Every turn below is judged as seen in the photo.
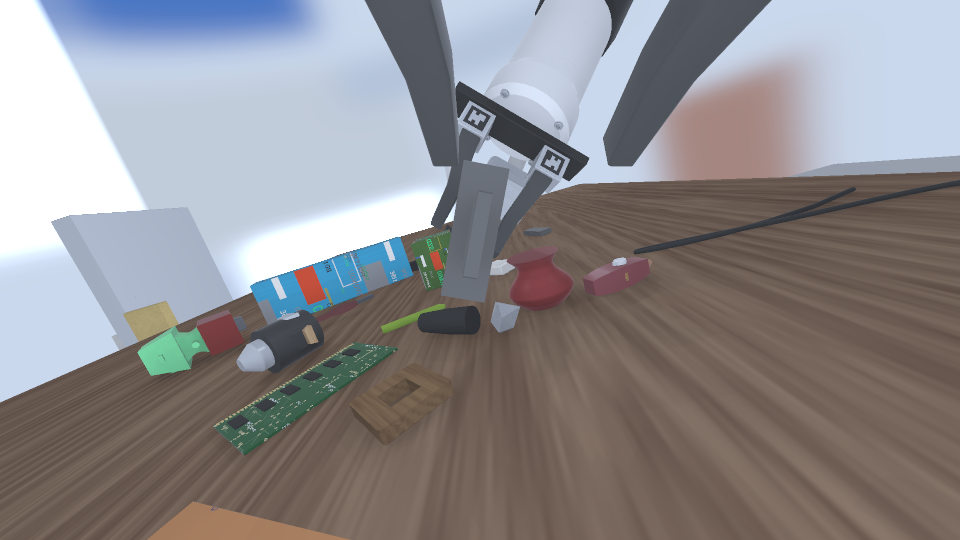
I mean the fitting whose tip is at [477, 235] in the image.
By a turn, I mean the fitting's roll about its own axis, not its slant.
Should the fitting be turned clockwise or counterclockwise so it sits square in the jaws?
Clockwise

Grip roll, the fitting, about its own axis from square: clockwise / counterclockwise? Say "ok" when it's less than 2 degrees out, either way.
Counterclockwise
